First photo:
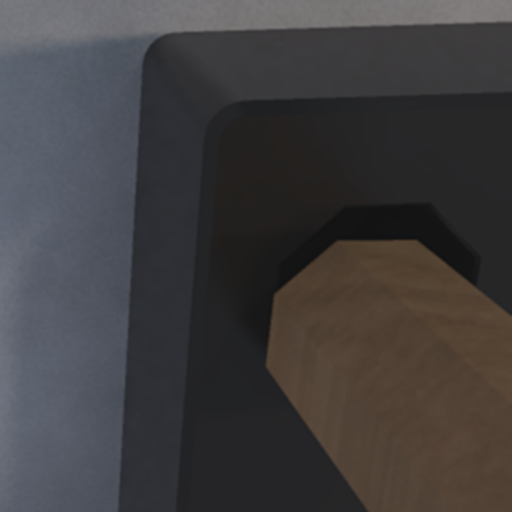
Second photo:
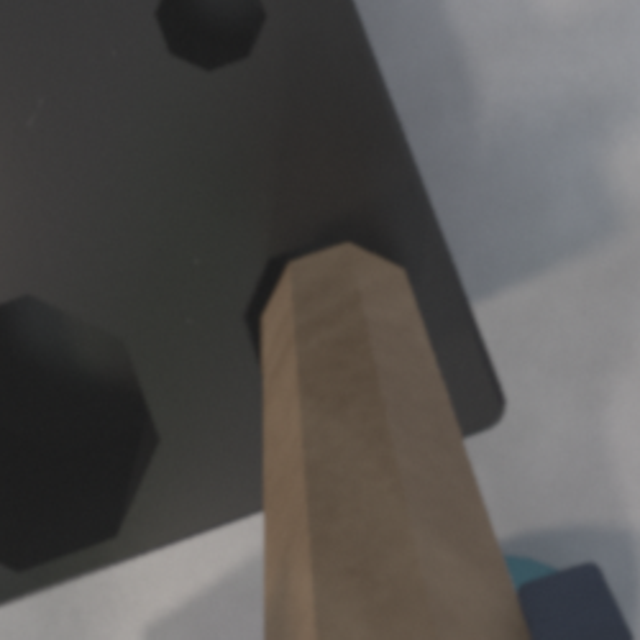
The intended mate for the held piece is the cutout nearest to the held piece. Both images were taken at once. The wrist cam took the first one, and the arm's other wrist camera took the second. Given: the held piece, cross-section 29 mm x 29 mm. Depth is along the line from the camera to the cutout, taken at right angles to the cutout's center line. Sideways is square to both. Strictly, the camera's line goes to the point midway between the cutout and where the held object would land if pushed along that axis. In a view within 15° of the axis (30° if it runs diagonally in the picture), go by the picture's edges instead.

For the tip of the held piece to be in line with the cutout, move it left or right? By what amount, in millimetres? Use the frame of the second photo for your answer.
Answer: left, 3 mm

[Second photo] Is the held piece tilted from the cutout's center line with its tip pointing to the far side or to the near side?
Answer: near side

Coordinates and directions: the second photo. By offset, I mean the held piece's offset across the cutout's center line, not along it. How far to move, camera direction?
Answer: 3 mm away from the camera.

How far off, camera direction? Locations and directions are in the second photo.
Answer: 3 mm too close to the camera.

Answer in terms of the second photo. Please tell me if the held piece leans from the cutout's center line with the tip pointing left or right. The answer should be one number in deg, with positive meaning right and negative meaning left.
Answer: 0
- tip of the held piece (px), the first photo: x=363, y=330
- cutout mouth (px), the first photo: x=374, y=299
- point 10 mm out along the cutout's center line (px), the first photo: x=397, y=324
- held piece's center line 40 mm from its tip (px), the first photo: x=473, y=446
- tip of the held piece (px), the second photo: x=343, y=322
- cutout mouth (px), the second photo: x=325, y=321
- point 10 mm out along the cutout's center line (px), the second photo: x=328, y=345
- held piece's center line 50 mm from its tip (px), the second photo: x=375, y=502
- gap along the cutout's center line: 7 mm
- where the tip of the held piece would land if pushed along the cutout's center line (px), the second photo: x=340, y=305
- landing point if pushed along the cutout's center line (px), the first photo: x=348, y=311

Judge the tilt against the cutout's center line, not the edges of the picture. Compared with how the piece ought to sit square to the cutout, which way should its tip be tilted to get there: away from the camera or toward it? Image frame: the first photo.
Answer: Toward it

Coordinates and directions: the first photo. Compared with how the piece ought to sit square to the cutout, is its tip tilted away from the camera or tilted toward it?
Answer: Away from the camera
